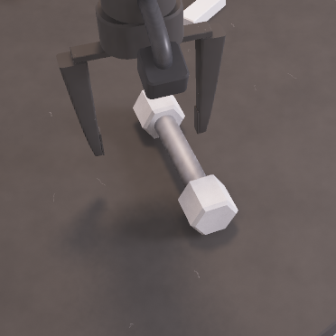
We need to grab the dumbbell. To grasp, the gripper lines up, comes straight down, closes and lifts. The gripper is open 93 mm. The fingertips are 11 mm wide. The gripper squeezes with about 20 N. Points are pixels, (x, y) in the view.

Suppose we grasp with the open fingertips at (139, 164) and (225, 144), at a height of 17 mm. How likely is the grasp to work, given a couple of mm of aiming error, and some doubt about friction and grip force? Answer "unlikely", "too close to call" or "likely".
likely
